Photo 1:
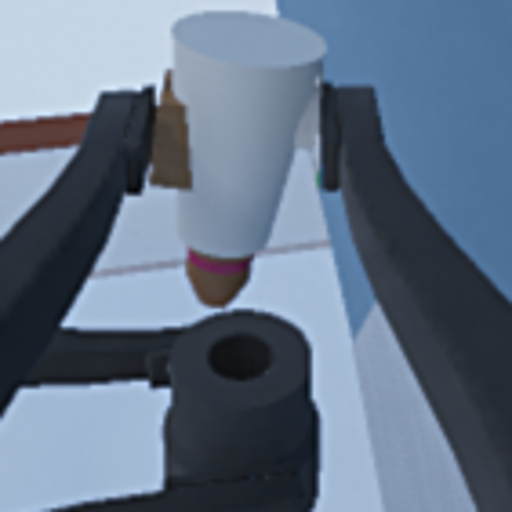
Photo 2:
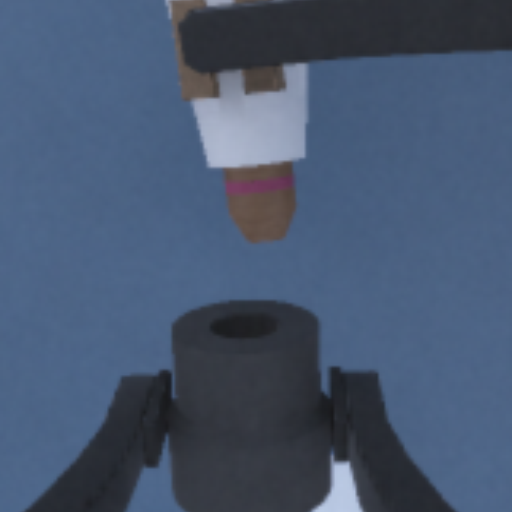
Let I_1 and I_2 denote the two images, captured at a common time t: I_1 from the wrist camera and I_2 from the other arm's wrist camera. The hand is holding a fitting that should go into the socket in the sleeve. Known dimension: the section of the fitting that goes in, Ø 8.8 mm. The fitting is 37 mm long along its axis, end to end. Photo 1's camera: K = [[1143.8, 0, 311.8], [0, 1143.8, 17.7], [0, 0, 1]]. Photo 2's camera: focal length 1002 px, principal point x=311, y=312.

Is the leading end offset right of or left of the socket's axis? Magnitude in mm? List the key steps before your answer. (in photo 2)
Leading end at x=266, y=239, socket at x=245, y=325
Gap along the axis ≈ 13.5 mm
Pushed straight in, it lands at x=269, y=335
Its miss has a component of 23.9 px right
Scale that way ≈ 7.4 px/mm
Offset = 23.9 / 7.4 = 3.2 mm
Answer: right, 3.2 mm
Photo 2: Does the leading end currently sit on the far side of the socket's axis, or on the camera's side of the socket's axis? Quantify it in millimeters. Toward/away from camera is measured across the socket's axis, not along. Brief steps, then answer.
Photo 2: leading end at x=266, y=239, socket at x=245, y=325
Photo 1: leading end at x=214, y=298, socket at x=241, y=355
Let g be the gap along the axis, d the offset away from photo 2's camera, and s the offset to the right in photo 2
s ≈ 3.2 mm
In photo 2 it looks 11.0 mm out along the axis: 0.93 g + 0.37 d = 11.0
In photo 1 it looks -3.5 mm across the axis (right is positive): 0.98 d + 0.18 s = -3.5
Solving: g = 13.5 mm, d = -4.2 mm
Answer: camera's side, 4.2 mm
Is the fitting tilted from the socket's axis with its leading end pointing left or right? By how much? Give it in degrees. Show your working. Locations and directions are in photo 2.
Leading end at x=266, y=239
20 mm back along its center line: x=247, y=81
If it were straight, that would be at x=260, y=82
The difference has a component of 12.4 px left
At about 8.16 px/mm, that's 12.4 / 8.16 = 1.5 mm
Its tail end leans asin(1.5 / 20) = 4° that way, so its leading end points right
Answer: right, 4°
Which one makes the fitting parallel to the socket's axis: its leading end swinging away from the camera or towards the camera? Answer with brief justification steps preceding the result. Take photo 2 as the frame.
If it were straight, the fitting would be seen about 73° from end-on
It's seen about 82° from end-on
Its tail end leans 82 - 73 = 9° away from the camera, so its leading end points towards the camera
Answer: away
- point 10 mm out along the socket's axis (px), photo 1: x=240, y=299
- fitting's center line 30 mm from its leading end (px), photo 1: x=242, y=92
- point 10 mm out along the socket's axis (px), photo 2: x=242, y=256
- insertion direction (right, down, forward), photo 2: [0.02, 0.93, 0.36]
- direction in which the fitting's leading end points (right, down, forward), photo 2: [0.10, 0.97, 0.22]
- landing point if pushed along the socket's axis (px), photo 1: x=216, y=376
